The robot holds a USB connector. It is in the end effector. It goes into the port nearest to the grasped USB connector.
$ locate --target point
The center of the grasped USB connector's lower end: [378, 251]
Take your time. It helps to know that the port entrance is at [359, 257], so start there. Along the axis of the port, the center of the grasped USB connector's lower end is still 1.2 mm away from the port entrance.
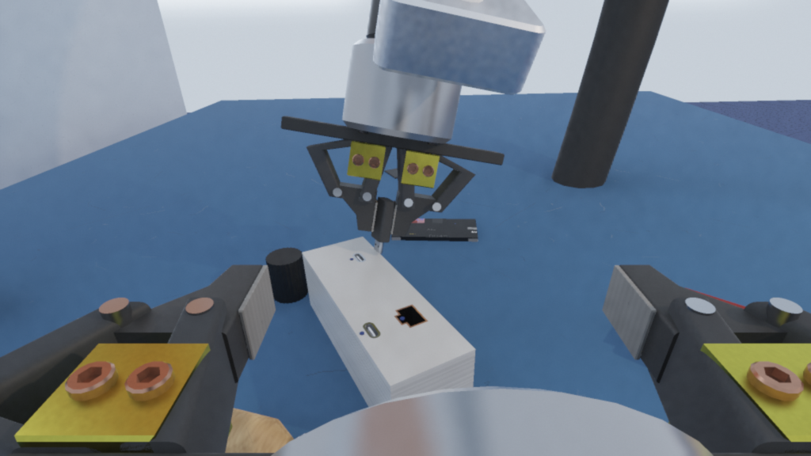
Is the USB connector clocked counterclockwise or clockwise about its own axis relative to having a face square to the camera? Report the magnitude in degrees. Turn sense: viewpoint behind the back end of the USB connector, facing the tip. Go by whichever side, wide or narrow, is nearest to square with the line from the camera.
Can't tell exactly from this view: somewhere between 20 deg counterclockwise and 51 deg counterclockwise. I'd look again from closer, or from another side.
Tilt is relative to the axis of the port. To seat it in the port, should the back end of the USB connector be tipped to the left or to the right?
left
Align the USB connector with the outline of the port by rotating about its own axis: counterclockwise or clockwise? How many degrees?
Unclear from this view: probably between 4 deg clockwise and 26 deg counterclockwise. A closer look or another angle would help.
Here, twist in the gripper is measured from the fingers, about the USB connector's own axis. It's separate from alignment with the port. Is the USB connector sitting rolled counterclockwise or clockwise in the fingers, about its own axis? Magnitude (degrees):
Unclear from this view: probably between 1 deg counterclockwise and 32 deg counterclockwise. I'd look again from closer, or from another side.
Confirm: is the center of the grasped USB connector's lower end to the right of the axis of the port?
yes
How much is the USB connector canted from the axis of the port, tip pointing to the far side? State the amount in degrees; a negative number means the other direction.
-11
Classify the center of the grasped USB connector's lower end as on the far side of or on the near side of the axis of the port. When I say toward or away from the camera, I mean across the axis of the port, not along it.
far side
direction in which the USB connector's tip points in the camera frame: [-0.17, 0.95, 0.26]
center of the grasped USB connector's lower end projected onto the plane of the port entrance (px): [378, 253]
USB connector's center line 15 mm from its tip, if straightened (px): [376, 226]
